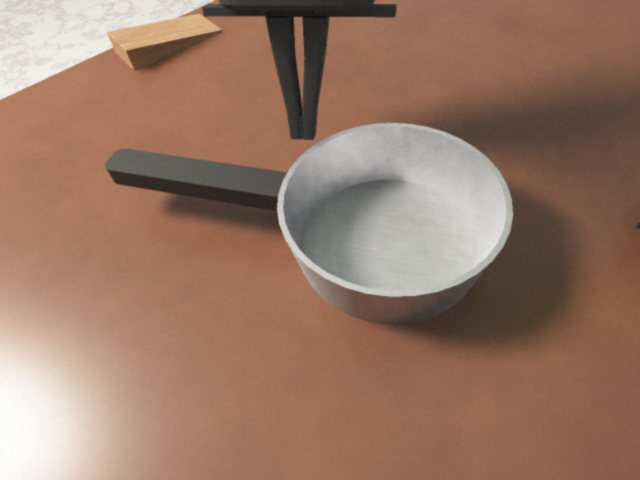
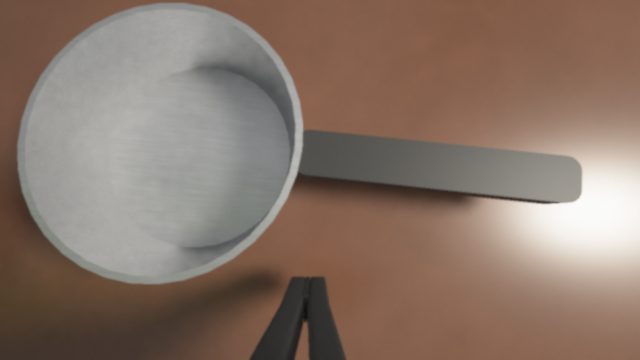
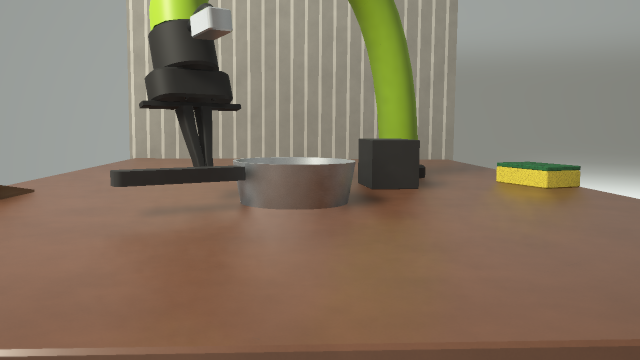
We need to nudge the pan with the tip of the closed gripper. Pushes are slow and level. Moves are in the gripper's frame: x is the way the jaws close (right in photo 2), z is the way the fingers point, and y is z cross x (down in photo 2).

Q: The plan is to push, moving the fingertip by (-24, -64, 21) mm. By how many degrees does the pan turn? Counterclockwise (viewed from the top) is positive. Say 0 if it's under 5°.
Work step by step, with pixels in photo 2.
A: The push goes from (308, 288) to (263, 158).
In photo 2, it goes mostly up.
The center of mass is at (206, 150). Projected to the push's height, it's at (199, 147).
The push's line passes right of the center of mass.
Pushing up, right of the center of mass, turns it counterclockwise.
Answer: 14
